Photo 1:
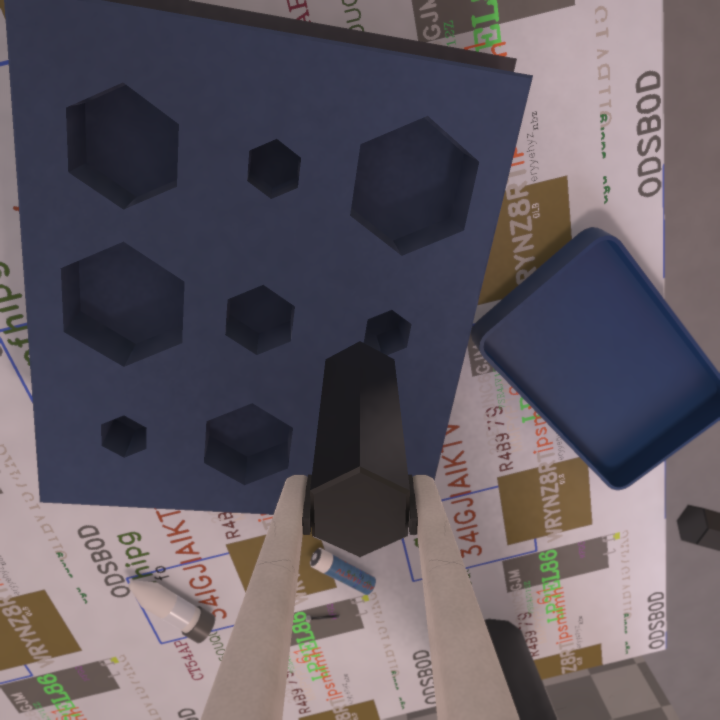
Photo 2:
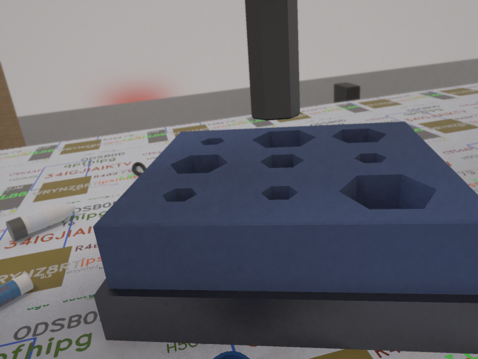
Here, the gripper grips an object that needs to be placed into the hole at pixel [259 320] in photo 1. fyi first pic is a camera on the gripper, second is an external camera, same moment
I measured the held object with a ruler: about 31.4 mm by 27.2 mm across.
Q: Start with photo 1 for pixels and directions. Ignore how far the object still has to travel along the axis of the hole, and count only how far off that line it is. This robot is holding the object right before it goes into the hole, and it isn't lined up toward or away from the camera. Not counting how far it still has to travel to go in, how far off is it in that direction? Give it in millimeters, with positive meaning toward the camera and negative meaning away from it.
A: -8 mm
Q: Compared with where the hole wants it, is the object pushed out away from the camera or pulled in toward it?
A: Pushed out
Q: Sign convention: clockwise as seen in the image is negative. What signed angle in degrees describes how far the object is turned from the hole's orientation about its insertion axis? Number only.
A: 8.7
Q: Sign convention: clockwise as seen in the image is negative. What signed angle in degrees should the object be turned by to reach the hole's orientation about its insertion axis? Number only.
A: -8.7
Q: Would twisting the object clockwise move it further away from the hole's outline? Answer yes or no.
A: No
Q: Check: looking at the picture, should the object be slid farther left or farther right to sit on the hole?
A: Farther left
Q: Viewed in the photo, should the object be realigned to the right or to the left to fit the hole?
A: Left
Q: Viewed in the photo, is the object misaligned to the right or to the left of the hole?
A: Right
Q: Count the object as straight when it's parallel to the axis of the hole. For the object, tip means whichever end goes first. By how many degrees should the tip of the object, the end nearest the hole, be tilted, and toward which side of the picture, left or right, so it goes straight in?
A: 6.0° to the left
